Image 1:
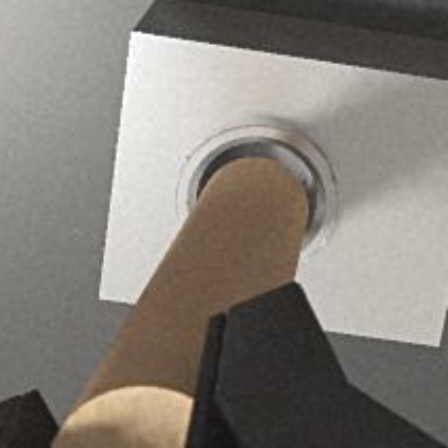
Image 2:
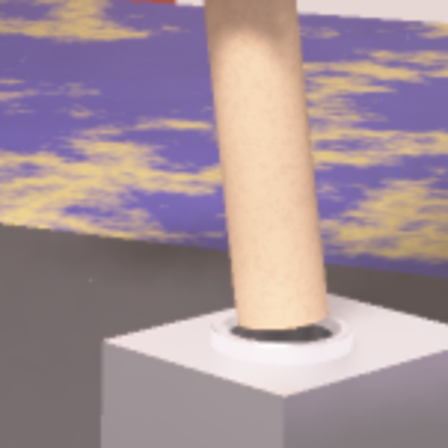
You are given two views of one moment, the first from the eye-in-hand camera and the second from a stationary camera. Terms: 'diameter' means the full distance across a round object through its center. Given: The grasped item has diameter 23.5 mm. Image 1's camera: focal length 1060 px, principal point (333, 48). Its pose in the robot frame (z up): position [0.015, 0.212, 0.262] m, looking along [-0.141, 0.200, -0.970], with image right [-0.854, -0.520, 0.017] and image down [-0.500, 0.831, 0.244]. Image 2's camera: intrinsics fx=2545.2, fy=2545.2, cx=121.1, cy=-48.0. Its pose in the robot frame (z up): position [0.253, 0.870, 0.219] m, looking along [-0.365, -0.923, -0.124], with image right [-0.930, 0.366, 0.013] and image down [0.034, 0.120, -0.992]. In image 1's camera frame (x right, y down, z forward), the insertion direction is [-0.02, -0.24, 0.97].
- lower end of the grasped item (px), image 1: (254, 209)
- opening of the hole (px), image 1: (256, 202)
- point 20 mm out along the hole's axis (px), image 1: (251, 240)
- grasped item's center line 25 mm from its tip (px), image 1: (240, 246)
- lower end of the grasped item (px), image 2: (283, 317)
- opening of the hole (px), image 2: (281, 326)
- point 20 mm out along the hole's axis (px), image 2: (283, 250)
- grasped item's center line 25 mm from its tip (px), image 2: (273, 221)
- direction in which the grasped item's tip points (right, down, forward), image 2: [0.11, 0.99, 0.10]
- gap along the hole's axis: 2.6 mm
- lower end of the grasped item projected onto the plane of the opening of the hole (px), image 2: (282, 327)
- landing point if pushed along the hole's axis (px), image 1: (255, 205)

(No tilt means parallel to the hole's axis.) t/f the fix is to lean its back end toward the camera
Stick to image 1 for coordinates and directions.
false

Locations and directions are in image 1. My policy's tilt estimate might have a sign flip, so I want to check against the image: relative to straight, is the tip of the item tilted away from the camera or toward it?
The tip is tilted away from the camera.

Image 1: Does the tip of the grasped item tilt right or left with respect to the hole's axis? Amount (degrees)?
right, 4°

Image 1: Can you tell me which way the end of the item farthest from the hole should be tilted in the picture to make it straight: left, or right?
Right

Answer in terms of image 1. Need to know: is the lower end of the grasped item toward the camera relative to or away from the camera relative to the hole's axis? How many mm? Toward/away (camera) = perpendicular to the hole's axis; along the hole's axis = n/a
away, 0.6 mm

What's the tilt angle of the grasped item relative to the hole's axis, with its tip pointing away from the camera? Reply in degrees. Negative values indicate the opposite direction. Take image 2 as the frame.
-1
